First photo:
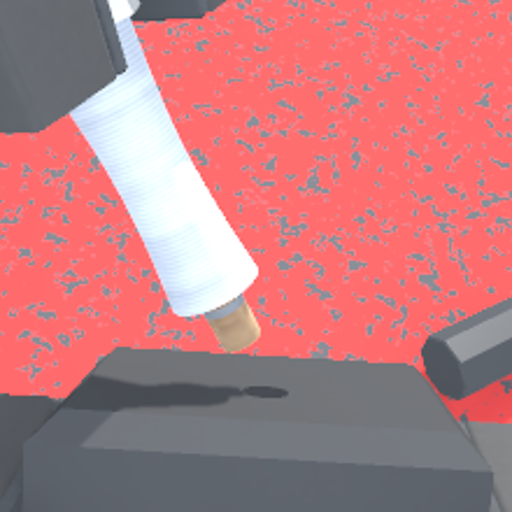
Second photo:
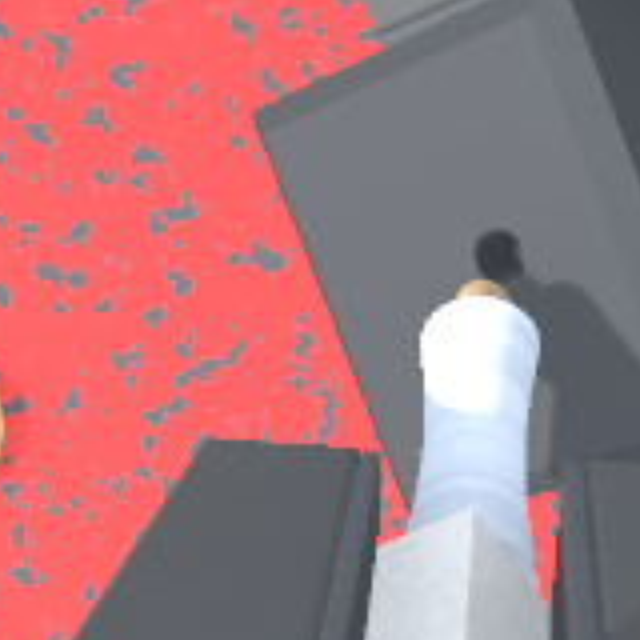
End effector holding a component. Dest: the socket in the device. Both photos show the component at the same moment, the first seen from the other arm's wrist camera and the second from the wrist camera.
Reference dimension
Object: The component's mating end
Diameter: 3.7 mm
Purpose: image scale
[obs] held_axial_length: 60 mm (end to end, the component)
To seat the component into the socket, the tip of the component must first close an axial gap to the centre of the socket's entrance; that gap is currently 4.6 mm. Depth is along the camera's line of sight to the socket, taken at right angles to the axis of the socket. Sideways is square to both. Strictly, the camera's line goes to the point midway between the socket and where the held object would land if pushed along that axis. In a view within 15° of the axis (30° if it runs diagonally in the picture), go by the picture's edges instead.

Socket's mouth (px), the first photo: [265, 391]
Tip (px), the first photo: [242, 340]
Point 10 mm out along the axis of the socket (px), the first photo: [272, 279]
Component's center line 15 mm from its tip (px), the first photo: [162, 190]
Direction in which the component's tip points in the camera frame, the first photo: [0.42, 0.81, 0.40]
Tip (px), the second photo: [483, 300]
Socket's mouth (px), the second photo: [499, 257]
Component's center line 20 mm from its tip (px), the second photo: [471, 488]
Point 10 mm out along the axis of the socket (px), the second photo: [427, 290]
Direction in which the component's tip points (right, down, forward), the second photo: [0.01, -0.55, 0.83]
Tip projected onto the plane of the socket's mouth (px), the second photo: [514, 285]
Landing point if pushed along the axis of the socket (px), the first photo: [239, 391]

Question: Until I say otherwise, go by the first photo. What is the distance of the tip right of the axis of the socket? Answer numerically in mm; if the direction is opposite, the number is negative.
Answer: -2

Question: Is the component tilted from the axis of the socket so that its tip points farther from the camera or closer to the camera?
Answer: Farther

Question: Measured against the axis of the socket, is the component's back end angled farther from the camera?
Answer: No

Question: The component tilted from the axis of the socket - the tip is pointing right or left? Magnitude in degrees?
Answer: 28 degrees right

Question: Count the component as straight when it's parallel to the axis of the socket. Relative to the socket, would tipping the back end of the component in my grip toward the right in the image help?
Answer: Yes
